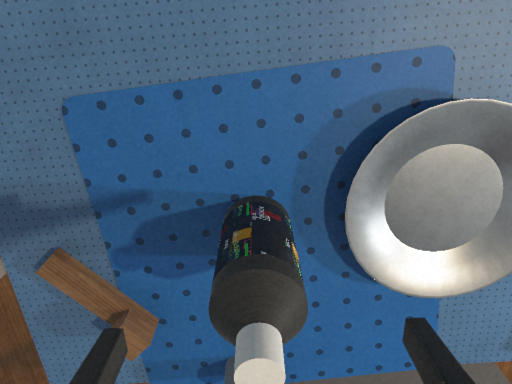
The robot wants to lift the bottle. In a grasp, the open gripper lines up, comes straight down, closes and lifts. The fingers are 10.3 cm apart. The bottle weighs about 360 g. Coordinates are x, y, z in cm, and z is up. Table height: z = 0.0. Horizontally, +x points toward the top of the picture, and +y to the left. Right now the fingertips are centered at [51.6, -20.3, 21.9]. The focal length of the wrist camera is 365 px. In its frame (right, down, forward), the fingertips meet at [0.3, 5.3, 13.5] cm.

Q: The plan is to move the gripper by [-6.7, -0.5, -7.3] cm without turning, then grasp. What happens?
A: It's held firmly, and lifts cleanly.
